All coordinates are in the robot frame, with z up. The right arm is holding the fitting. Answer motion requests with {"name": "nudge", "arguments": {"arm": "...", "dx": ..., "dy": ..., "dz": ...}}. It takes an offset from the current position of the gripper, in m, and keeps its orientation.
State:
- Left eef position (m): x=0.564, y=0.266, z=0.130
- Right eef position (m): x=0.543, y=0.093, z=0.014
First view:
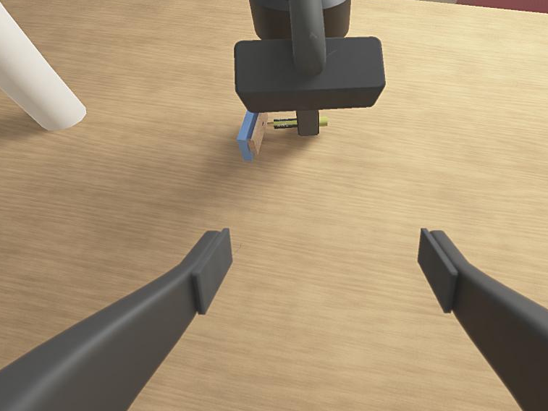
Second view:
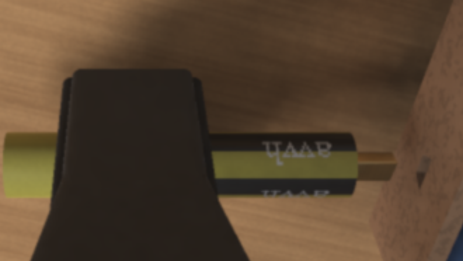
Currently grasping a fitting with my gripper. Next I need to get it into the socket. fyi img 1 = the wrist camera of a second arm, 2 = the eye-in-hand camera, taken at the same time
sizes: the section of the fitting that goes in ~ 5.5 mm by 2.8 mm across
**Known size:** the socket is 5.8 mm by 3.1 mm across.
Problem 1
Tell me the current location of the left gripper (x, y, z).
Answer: x=0.564, y=0.266, z=0.130
